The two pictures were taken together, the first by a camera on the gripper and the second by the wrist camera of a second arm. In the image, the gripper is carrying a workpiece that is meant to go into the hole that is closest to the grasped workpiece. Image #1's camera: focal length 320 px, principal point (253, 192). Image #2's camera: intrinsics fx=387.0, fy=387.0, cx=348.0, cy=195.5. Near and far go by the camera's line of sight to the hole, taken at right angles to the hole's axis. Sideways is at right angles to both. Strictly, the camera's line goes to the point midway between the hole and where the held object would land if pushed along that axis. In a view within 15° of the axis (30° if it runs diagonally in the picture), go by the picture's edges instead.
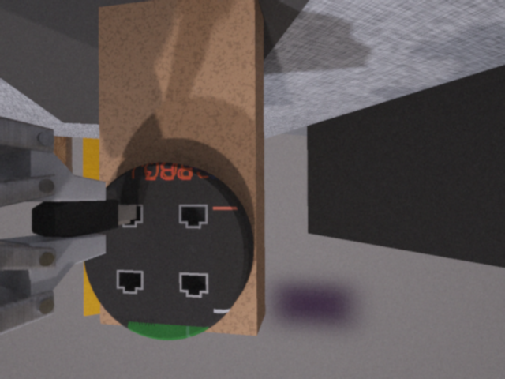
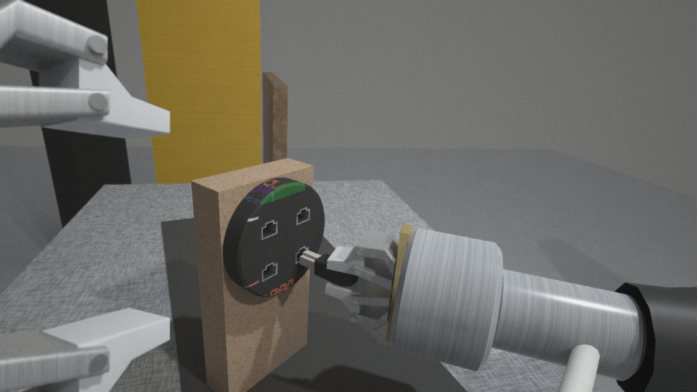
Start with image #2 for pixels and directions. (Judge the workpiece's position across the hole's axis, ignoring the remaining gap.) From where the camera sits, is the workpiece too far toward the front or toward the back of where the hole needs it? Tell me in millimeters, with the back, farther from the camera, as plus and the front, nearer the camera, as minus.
+1.2 mm
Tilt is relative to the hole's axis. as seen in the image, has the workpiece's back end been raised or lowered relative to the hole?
it's been raised.
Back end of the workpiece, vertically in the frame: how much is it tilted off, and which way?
1.9°, up
